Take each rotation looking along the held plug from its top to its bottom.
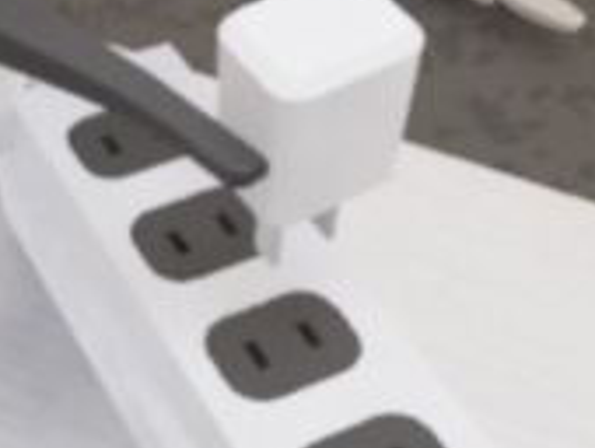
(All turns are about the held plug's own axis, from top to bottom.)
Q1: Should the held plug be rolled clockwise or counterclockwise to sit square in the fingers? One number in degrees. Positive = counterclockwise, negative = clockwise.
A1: 10
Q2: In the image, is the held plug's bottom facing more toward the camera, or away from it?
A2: away
